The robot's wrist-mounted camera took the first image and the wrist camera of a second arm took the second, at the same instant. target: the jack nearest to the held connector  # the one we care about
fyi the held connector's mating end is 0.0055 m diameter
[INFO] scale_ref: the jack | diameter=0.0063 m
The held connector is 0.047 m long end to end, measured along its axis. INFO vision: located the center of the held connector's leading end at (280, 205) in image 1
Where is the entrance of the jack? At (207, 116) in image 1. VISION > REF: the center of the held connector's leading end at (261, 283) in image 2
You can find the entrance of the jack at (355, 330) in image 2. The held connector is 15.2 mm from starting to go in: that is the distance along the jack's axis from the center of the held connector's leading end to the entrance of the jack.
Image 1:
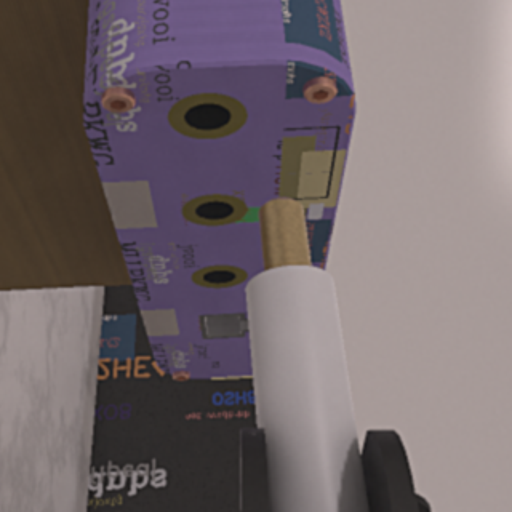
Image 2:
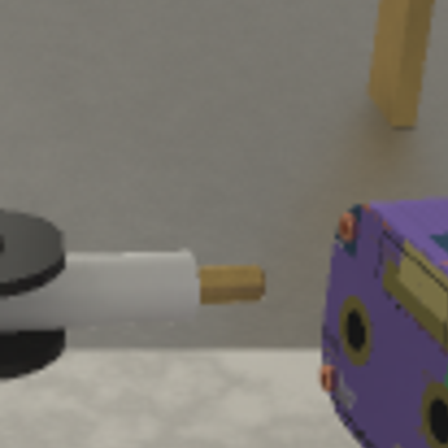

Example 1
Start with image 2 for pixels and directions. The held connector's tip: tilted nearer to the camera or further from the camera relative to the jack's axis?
Nearer
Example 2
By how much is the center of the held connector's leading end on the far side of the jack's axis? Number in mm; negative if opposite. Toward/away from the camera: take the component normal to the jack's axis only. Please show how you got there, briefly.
Image 2: tip at (261, 283), jack at (355, 330)
Image 1: tip at (280, 205), jack at (207, 116)
Let g be the gap along the axis, d the offset away from image 2's camera, and s the offset downward in image 2
s ≈ -8.4 mm
In image 2 it looks 12.6 mm out along the axis: 0.9 g + 0.44 d + 0.01 s = 12.6
In image 1 it looks 11.1 mm out along the axis: 0.82 g - 0.5 d + 0.29 s = 11.1
Solving: g = 15.2 mm, d = -2.2 mm
Answer: -2.2
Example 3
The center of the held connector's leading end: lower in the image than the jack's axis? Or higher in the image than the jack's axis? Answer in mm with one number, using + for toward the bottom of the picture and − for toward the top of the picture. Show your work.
Tip at (261, 283), jack at (355, 330)
Gap along the axis ≈ 15.2 mm
Pushed straight in, it lands at (356, 273)
Its miss has a component of 56.7 px toward the top of the picture
Scale that way ≈ 6.74 px/mm
Offset = 56.7 / 6.74 = 8.4 mm
Answer: -8.4
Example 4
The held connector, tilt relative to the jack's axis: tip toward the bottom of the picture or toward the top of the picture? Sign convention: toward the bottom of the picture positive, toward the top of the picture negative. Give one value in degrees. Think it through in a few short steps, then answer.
Tip at (261, 283)
30 mm back along its center line: (56, 292)
If it were straight, that would be at (59, 302)
The difference has a component of 10.6 px toward the top of the picture
At about 7.31 px/mm, that's 10.6 / 7.31 = 1.5 mm
Its tail end leans asin(1.5 / 30) = 3° that way, so its tip points toward the bottom of the picture
Answer: +3
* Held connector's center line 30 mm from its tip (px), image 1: (309, 455)
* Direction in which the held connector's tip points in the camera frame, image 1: [-0.07, -0.82, 0.56]
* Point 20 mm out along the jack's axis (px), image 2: (231, 344)
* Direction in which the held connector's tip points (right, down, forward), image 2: [0.94, -0.04, 0.33]
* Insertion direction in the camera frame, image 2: [0.93, -0.08, 0.37]
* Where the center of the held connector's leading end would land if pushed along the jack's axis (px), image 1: (271, 104)
